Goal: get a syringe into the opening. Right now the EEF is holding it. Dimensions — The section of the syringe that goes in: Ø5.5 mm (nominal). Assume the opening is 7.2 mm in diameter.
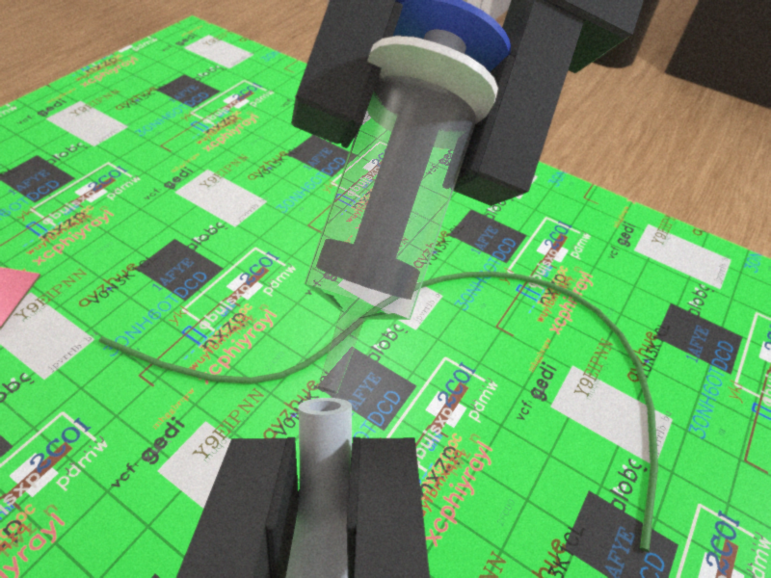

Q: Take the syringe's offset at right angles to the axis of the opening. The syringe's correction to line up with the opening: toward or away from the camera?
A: Away
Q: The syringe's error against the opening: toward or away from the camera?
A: Toward
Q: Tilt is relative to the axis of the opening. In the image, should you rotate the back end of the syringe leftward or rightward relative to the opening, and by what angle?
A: Leftward, 19°
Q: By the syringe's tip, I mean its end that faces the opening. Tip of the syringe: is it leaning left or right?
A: Left.
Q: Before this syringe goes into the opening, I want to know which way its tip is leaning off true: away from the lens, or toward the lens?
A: Toward the lens
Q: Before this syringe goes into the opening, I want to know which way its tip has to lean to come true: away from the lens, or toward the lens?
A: Away from the lens
